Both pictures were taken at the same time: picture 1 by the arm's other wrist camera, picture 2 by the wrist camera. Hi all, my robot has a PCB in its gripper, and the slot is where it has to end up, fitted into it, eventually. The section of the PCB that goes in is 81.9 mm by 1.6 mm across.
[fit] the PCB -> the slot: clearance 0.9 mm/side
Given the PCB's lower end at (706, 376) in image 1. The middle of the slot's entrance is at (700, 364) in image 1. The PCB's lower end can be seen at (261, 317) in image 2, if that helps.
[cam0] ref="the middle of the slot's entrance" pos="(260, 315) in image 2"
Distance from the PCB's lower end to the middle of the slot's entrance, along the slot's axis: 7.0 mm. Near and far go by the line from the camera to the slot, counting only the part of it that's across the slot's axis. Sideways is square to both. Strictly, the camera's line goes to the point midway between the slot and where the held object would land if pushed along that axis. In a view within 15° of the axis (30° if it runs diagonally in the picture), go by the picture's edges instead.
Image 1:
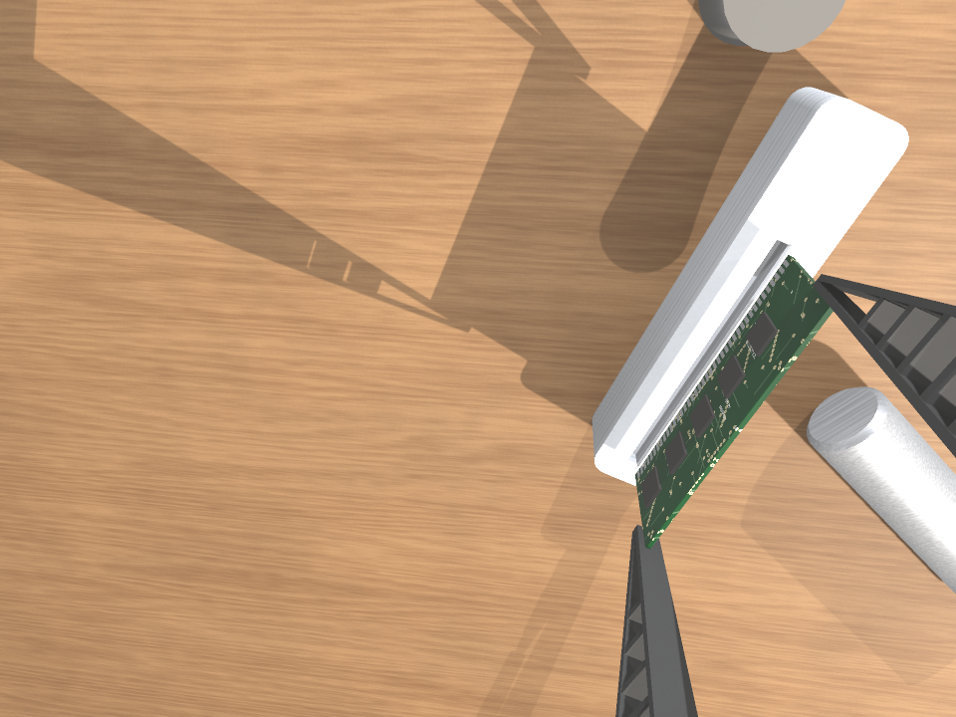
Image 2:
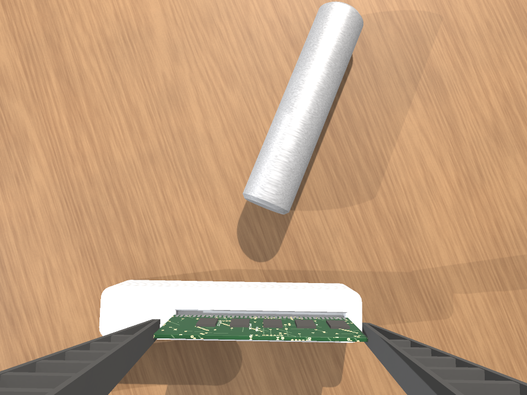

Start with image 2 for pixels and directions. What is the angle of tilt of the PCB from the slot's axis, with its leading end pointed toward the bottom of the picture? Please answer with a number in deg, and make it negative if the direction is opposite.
0.0

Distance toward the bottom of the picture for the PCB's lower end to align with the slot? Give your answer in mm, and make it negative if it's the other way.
0.6
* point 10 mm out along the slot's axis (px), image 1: (706, 380)
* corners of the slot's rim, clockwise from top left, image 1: (777, 240), (788, 245), (637, 465), (627, 461)
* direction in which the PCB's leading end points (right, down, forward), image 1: [0.12, -0.47, 0.88]
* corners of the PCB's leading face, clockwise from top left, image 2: (178, 314), (343, 317), (343, 321), (178, 318)
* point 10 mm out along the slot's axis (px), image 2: (260, 320)
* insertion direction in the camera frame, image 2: [-0.01, 0.10, 1.00]
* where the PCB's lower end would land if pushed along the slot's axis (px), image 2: (261, 314)
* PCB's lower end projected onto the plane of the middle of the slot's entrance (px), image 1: (701, 365)
